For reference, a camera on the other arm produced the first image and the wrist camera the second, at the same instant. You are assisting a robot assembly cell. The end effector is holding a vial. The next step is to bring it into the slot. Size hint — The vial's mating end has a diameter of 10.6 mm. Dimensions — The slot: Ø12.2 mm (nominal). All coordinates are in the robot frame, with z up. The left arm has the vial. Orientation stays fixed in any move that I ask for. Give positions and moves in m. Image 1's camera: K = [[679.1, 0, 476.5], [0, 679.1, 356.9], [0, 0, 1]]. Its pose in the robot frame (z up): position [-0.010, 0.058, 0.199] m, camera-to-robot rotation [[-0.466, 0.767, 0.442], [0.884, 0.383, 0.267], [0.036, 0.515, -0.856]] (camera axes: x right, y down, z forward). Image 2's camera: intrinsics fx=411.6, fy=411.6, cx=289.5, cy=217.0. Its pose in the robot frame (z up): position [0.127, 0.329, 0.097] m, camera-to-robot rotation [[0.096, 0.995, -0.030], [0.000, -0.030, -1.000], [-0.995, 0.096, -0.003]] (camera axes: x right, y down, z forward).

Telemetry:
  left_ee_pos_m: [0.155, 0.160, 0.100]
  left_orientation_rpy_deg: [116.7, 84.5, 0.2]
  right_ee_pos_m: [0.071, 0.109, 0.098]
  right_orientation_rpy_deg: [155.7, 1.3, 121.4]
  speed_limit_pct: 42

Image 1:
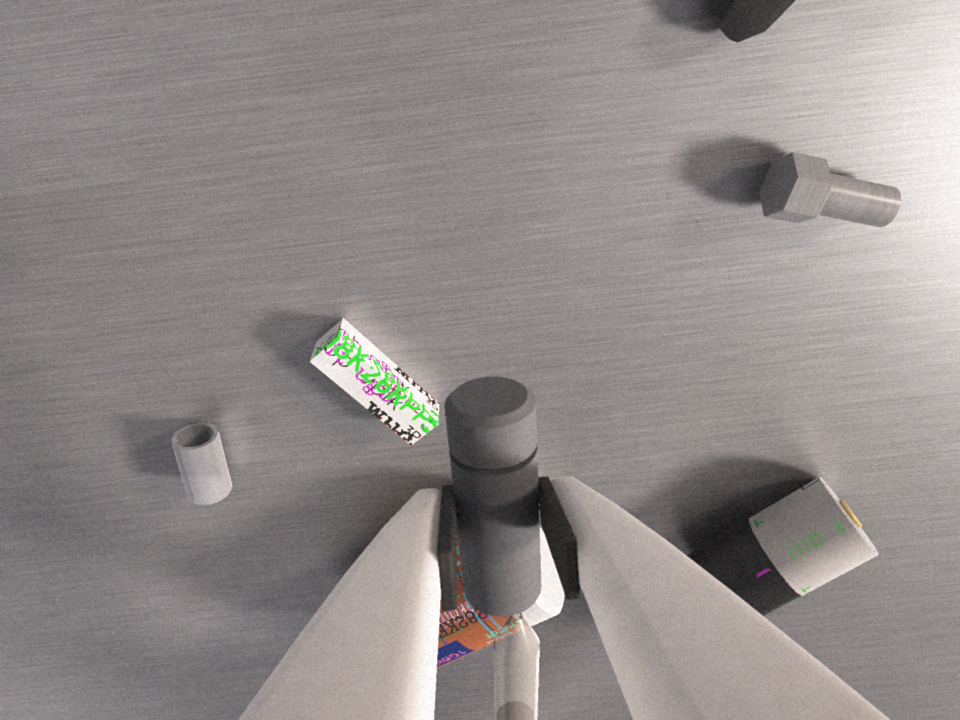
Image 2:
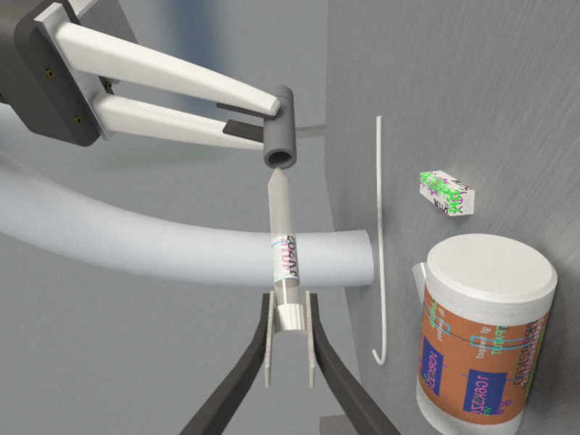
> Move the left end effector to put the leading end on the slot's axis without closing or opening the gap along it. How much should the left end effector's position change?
[0.001, -0.002, -0.001]
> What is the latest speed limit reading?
42%
